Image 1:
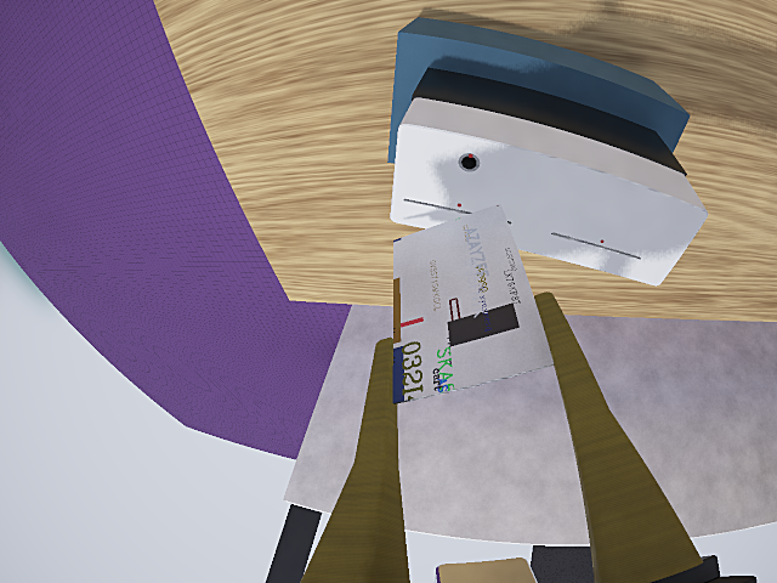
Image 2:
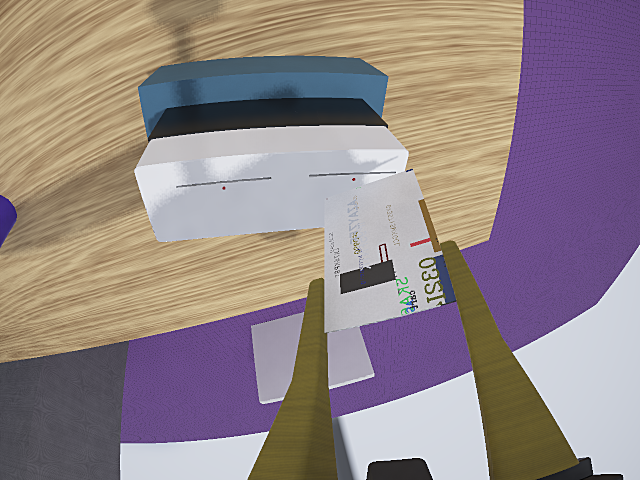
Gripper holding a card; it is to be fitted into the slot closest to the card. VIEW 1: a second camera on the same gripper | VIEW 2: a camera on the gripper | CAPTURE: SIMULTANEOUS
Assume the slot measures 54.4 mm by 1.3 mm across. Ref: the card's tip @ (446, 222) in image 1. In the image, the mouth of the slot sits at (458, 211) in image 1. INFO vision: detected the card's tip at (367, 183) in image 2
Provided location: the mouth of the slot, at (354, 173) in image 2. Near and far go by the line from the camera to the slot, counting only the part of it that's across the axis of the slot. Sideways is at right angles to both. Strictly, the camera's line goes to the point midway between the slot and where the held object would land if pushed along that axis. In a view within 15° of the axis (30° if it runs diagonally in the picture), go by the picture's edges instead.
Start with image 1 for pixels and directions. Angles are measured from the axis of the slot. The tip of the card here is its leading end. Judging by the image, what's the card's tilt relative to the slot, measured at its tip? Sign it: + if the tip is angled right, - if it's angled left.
-12°
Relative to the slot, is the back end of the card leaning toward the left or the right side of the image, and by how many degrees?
Toward the right side, 12 degrees
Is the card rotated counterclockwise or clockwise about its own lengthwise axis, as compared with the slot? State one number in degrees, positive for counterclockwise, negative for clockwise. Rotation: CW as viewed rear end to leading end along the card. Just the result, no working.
30
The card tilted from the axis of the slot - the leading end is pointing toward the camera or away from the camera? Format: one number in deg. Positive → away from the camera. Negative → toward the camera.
3
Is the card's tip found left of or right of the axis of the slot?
left
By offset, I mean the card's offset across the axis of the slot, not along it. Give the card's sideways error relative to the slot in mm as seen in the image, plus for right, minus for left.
-5 mm
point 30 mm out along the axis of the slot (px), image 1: (451, 251)
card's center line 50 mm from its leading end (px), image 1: (459, 302)
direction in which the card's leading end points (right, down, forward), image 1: [0.01, -0.73, 0.69]
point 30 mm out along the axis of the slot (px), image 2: (371, 204)
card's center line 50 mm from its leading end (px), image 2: (378, 249)
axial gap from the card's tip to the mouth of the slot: 11 mm
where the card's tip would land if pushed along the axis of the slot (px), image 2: (362, 173)
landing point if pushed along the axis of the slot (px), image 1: (448, 208)
